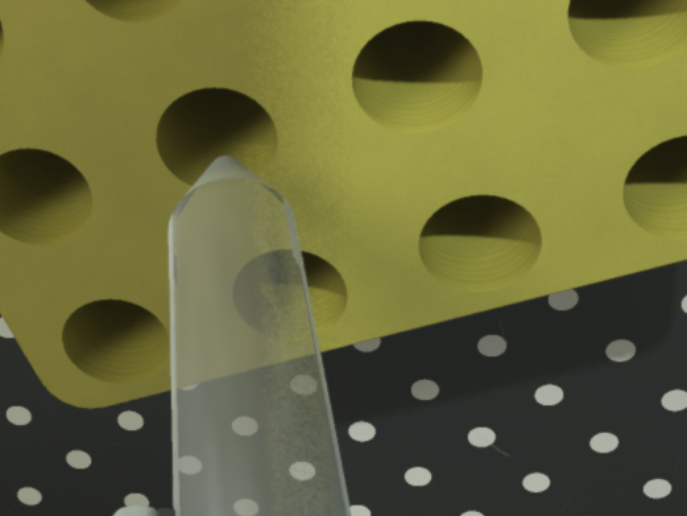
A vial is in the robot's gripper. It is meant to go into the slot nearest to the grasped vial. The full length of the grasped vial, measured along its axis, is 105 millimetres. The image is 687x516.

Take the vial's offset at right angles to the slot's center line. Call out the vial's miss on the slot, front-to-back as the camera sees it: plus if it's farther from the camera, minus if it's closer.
-3 mm
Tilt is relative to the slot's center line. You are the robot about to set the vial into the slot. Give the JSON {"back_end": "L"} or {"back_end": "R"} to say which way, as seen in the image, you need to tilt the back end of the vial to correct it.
{"back_end": "L"}
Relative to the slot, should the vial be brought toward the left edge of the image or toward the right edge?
It should be brought toward the left edge.
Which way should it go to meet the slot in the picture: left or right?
Left
